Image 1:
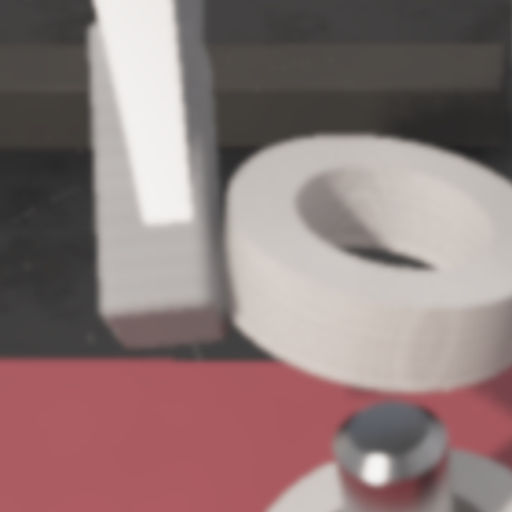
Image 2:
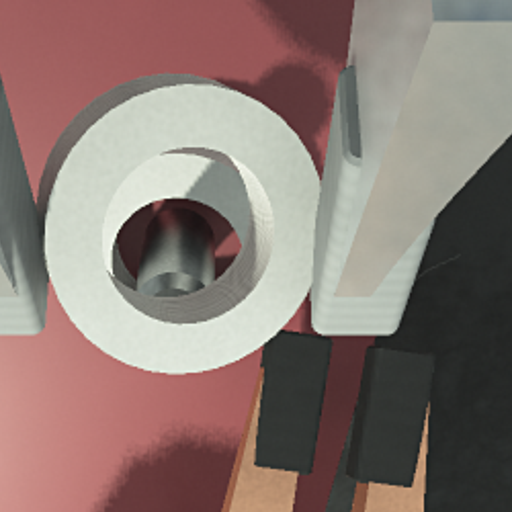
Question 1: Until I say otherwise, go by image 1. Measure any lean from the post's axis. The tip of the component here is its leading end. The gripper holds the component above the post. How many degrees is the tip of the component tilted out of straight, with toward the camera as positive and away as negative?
+5°
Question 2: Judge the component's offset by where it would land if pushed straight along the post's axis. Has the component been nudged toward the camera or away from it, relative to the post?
Away from it
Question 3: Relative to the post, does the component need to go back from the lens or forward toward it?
Forward toward the lens, 14.5 mm.
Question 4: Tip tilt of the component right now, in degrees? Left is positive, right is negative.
+15°
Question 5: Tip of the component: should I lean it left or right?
Right.
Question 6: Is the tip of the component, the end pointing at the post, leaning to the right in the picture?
No
